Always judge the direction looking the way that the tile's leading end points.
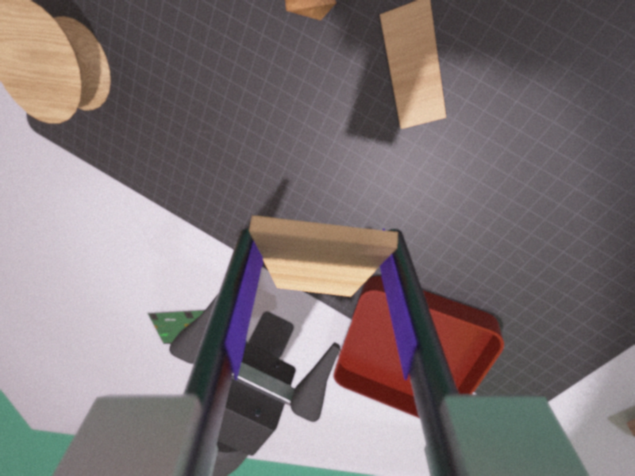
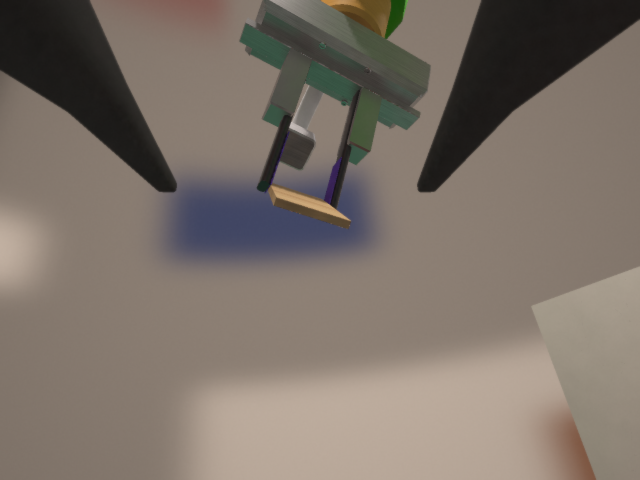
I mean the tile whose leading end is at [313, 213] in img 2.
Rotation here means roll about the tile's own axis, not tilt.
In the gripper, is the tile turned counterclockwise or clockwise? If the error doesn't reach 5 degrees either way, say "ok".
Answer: clockwise
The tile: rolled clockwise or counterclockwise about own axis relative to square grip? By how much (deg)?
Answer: 6 degrees clockwise
